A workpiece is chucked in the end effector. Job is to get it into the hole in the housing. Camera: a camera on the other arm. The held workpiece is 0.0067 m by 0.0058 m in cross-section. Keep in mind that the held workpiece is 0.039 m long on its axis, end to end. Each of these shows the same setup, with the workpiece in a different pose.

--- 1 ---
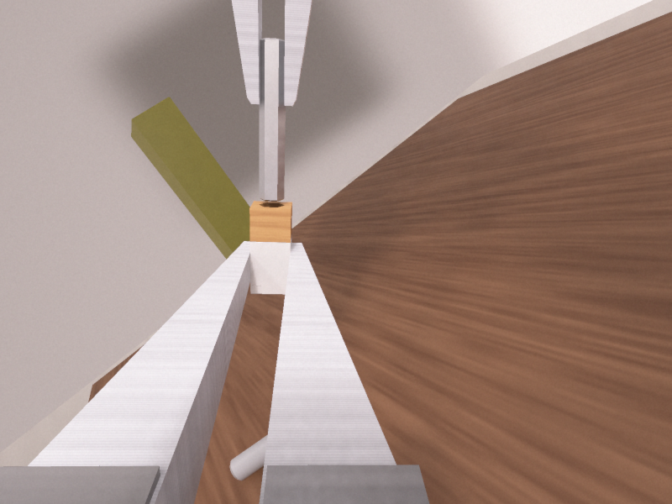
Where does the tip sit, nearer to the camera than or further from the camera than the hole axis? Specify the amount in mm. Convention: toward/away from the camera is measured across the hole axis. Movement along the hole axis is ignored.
0.0 mm
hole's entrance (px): [271, 205]
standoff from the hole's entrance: 1.5 mm

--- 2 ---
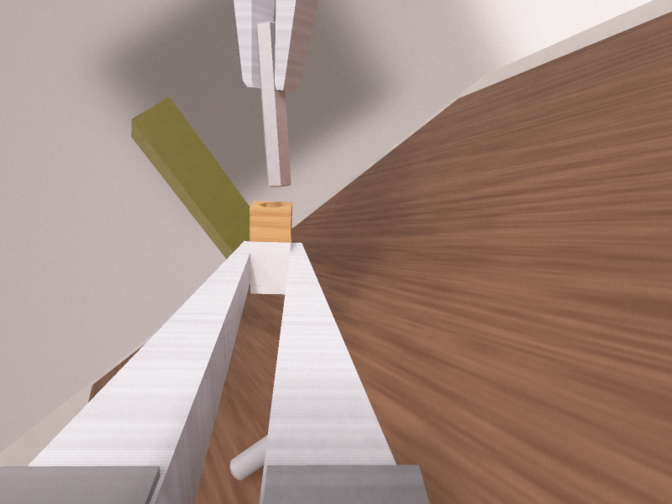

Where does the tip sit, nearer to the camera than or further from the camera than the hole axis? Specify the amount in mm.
nearer, 0.3 mm
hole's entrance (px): [271, 205]
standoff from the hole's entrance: 5.3 mm

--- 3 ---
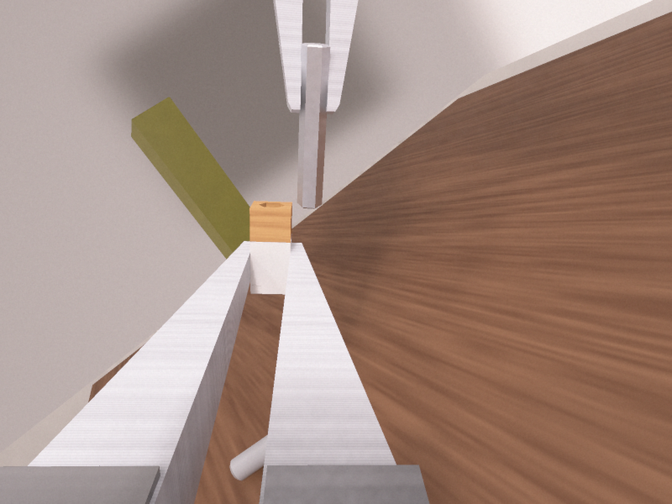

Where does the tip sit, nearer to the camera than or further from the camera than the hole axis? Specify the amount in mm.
nearer, 1.9 mm
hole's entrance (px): [271, 205]
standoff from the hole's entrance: 0.7 mm

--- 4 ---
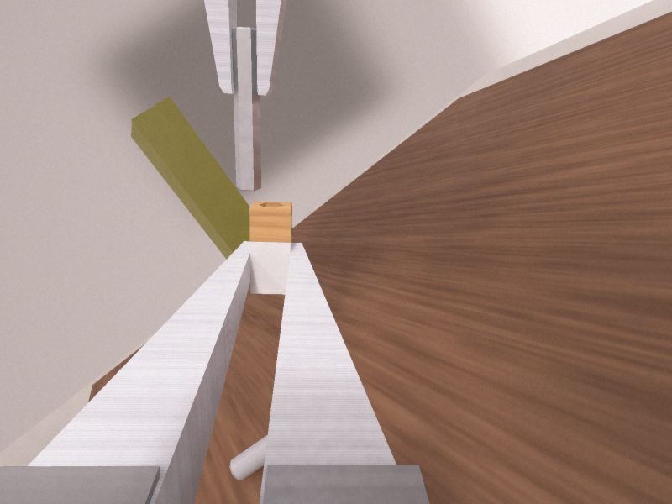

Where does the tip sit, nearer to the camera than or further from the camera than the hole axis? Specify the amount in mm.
further, 3.2 mm
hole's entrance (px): [271, 205]
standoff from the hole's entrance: 3.8 mm

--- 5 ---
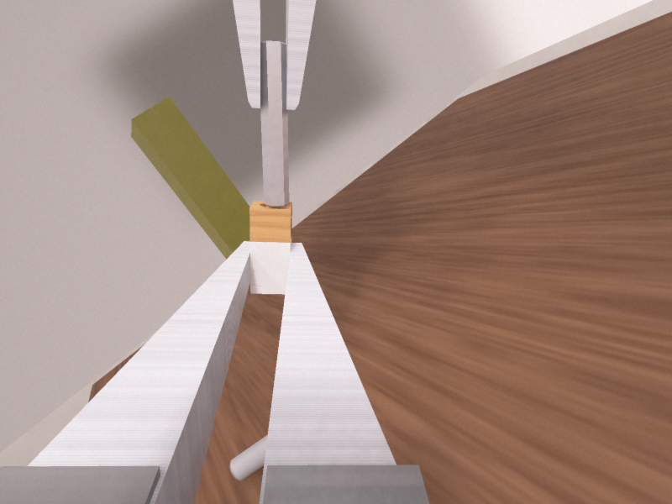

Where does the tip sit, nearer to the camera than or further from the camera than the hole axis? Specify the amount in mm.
nearer, 2.5 mm
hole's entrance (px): [271, 205]
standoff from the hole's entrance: 0.6 mm

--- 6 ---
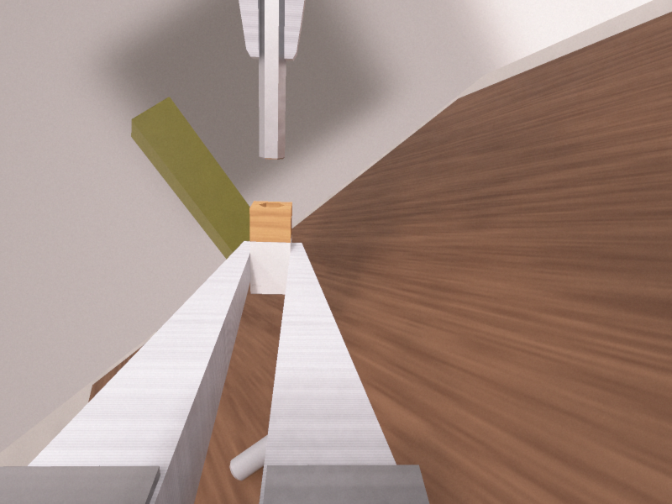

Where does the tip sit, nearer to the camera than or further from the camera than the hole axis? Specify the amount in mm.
0.0 mm
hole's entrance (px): [271, 205]
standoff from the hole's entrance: 12.3 mm
